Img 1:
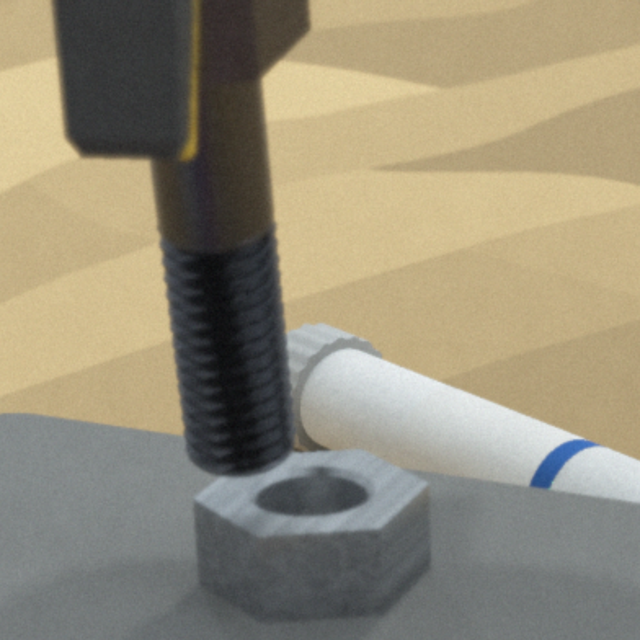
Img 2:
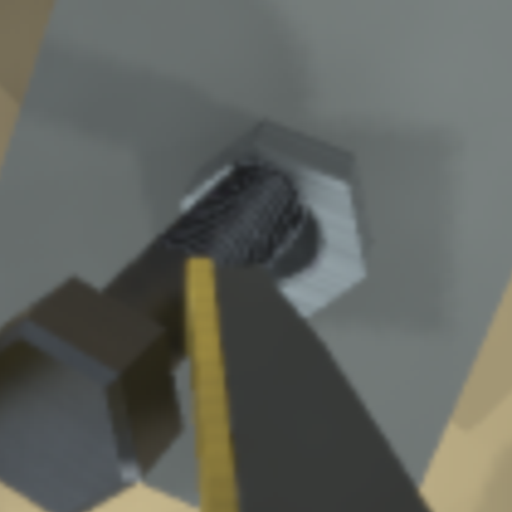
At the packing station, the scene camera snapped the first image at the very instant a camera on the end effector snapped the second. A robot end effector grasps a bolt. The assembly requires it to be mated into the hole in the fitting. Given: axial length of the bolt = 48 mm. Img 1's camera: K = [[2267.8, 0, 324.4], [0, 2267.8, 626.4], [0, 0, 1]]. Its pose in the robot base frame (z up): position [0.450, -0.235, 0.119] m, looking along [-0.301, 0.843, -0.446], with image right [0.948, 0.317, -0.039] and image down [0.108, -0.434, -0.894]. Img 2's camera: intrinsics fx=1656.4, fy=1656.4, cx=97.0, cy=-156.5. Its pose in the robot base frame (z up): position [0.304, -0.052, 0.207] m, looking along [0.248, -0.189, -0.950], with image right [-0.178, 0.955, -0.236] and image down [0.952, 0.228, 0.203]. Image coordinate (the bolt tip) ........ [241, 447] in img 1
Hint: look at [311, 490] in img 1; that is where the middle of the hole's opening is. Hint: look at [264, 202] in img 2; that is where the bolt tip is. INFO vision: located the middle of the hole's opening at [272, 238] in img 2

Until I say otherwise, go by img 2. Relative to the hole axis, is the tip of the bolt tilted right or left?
Right
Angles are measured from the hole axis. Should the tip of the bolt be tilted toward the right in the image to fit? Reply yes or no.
no
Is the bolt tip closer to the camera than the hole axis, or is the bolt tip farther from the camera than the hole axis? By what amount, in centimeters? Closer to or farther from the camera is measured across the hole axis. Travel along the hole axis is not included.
Closer, 0.6 cm
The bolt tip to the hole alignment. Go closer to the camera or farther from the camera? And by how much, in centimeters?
Farther, 0.6 cm
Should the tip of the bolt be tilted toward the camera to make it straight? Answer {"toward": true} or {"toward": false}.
{"toward": false}
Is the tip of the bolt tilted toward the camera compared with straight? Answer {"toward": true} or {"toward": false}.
{"toward": true}
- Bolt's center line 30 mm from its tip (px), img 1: [207, 144]
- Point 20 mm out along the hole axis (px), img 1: [301, 275]
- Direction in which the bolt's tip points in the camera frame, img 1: [0.07, 0.76, 0.64]
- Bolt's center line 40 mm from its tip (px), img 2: [87, 380]
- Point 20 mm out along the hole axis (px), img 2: [245, 326]
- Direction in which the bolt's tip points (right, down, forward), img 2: [0.46, -0.19, 0.87]
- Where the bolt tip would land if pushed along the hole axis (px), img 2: [269, 186]
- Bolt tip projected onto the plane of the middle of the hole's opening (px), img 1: [244, 491]
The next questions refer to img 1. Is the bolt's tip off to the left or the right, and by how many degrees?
The right, 2°
